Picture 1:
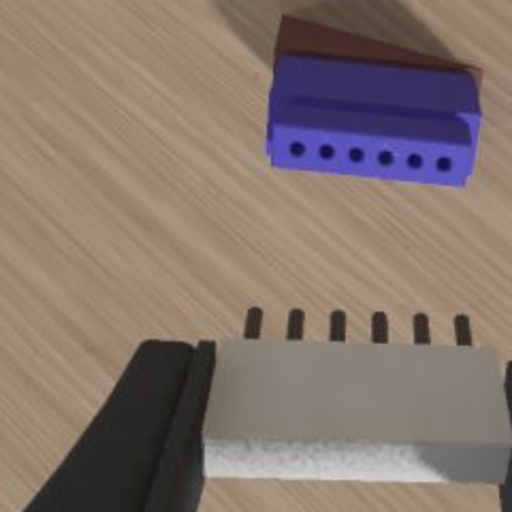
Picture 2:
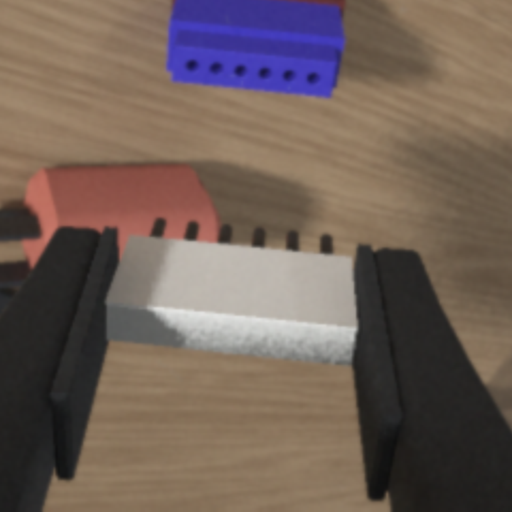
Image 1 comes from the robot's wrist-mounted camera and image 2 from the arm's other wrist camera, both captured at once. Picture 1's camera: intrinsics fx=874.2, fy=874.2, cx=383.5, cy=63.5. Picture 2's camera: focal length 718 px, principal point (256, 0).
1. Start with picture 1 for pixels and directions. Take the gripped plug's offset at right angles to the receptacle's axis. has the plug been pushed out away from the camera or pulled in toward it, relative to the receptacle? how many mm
pulled in toward the camera, 2.3 mm
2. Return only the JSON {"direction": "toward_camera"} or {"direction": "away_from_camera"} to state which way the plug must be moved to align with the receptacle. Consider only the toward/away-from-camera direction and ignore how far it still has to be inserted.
{"direction": "away_from_camera"}
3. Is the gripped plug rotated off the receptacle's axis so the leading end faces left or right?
left
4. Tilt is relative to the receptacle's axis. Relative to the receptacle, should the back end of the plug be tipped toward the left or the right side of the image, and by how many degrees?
Toward the left side, 3 degrees
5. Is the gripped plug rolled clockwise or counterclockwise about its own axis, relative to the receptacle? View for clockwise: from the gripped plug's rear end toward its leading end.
counterclockwise
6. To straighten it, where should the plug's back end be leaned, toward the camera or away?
It should be leaned toward the camera.
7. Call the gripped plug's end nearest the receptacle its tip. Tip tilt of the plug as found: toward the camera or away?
As found, the tip is tilted 4° toward the camera.
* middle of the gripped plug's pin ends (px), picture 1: (358, 316)
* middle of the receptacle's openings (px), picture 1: (370, 156)
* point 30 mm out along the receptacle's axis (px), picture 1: (362, 260)
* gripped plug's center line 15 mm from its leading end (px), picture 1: (357, 415)
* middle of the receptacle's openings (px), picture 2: (253, 73)
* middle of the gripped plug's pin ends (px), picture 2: (242, 230)
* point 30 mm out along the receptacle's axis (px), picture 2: (248, 159)
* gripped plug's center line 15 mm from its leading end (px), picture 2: (233, 302)
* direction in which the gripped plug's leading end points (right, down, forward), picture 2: [0.07, -0.32, 0.94]
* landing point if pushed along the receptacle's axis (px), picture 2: (251, 82)
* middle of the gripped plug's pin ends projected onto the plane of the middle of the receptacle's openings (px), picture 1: (372, 144)
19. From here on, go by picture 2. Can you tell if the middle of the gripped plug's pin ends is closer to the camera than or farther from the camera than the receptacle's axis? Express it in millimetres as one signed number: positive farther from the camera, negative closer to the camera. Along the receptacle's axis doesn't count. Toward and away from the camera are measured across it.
2.3
